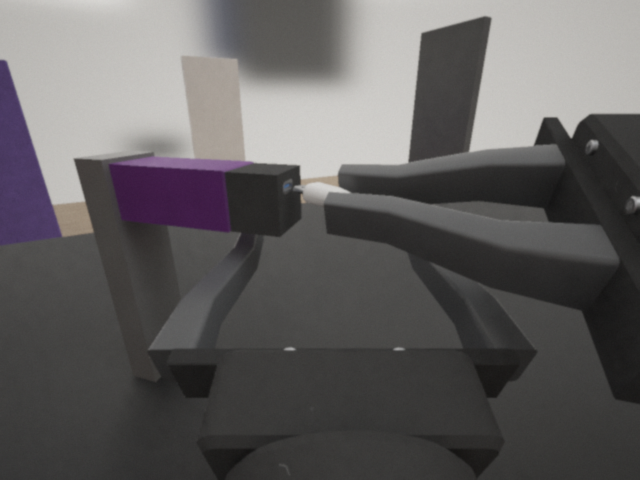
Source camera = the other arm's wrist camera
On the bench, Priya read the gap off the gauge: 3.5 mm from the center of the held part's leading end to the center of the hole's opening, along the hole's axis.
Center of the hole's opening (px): (287, 186)
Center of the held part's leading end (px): (298, 188)
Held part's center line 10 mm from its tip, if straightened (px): (320, 189)
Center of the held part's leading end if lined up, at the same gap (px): (295, 187)

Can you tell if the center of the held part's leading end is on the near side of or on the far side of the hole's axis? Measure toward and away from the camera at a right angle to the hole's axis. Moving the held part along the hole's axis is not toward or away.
Far side

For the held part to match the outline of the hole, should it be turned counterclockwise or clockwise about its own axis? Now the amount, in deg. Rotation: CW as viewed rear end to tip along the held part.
Counterclockwise, 3.5°

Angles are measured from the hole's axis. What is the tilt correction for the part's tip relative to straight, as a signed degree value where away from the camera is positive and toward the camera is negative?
-17.1°

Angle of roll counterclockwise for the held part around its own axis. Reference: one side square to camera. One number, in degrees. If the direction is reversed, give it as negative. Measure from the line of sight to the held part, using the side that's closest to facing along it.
+15.6

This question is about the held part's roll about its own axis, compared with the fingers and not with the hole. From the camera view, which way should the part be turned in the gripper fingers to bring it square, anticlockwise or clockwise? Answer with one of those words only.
anticlockwise

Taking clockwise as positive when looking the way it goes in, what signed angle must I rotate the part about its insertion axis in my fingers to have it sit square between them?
-23.7°
